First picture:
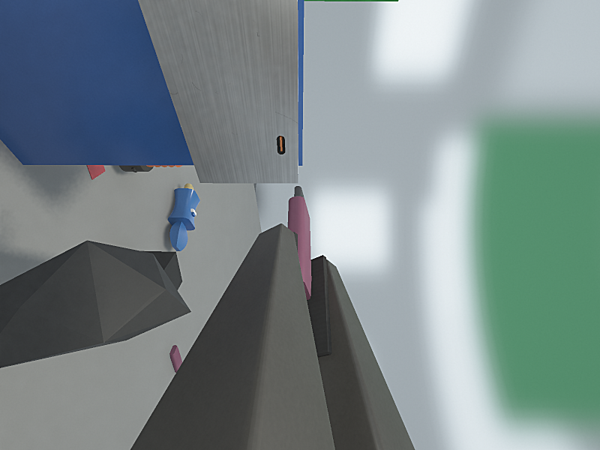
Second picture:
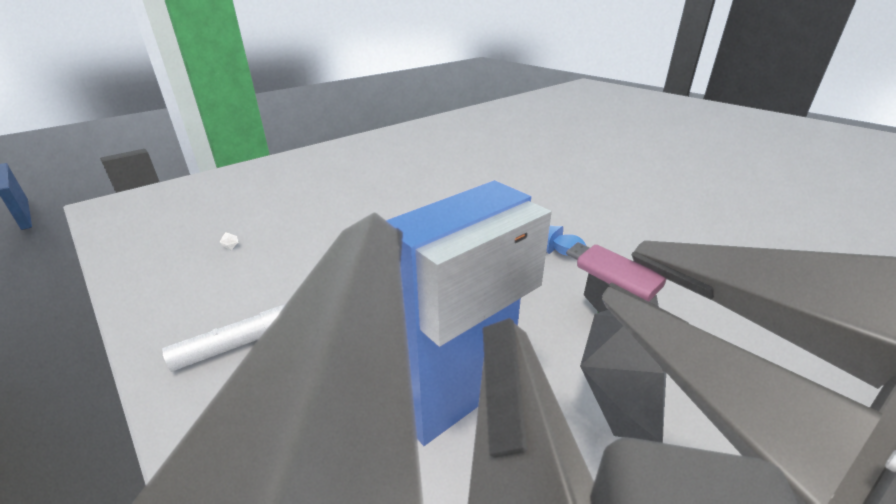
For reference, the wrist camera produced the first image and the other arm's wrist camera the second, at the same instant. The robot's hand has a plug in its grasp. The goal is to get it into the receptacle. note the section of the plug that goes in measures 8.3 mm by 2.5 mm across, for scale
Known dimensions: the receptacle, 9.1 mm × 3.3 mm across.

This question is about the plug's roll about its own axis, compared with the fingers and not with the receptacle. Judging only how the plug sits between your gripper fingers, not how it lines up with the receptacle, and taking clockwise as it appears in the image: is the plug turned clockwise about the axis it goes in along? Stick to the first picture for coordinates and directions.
Yes
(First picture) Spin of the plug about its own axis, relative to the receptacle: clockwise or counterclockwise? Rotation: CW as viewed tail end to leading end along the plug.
counterclockwise
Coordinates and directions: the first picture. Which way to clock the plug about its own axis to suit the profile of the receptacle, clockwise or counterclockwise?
clockwise
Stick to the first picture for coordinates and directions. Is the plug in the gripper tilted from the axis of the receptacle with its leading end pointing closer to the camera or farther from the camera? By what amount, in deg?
0°
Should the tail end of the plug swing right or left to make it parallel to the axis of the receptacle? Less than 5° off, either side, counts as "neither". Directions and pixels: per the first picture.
neither
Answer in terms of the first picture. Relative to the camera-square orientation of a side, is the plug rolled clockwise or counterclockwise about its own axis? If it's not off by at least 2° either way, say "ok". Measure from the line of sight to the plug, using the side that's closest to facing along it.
counterclockwise
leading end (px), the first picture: (299, 194)
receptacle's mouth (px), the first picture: (281, 145)
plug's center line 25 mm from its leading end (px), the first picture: (299, 254)
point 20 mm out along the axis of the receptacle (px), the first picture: (278, 179)
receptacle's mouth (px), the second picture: (521, 237)
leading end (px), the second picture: (572, 248)
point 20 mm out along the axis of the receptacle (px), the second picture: (555, 256)
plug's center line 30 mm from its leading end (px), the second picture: (639, 281)
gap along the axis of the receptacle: 27.3 mm
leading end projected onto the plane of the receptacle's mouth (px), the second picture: (522, 223)
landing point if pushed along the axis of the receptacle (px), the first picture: (299, 145)
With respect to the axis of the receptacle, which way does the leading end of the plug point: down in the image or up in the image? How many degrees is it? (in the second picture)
0°
